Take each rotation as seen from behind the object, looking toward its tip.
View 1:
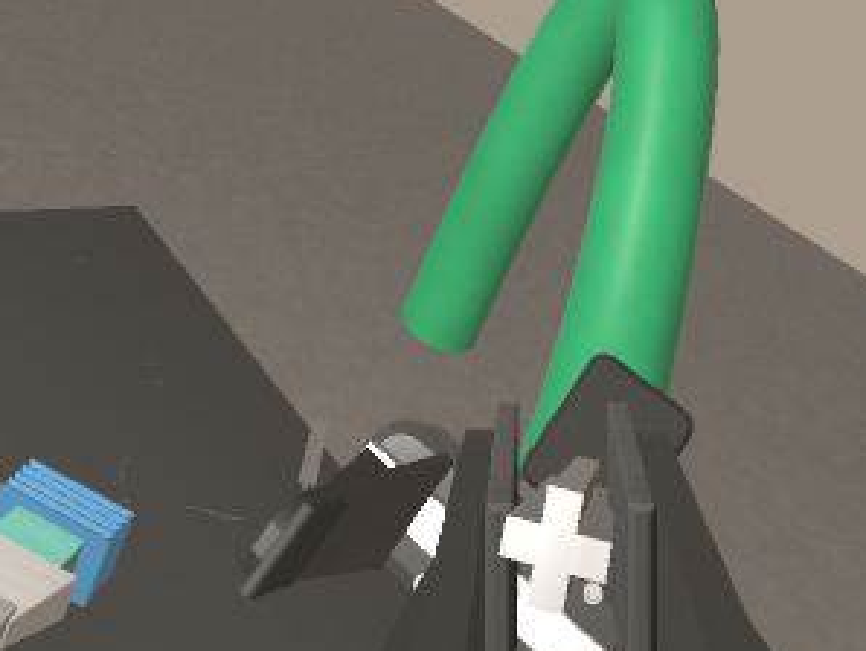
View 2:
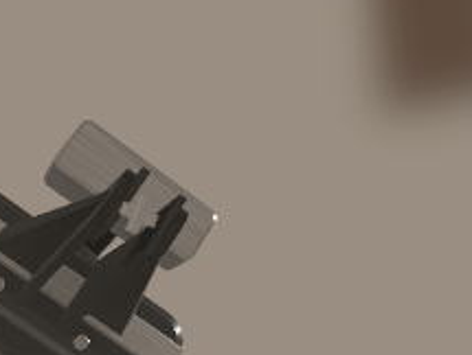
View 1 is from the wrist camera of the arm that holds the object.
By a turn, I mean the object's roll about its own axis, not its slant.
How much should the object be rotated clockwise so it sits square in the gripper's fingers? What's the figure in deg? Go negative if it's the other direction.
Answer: -13

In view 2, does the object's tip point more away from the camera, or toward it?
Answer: toward

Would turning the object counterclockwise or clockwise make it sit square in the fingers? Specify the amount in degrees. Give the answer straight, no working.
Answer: counterclockwise, 13°
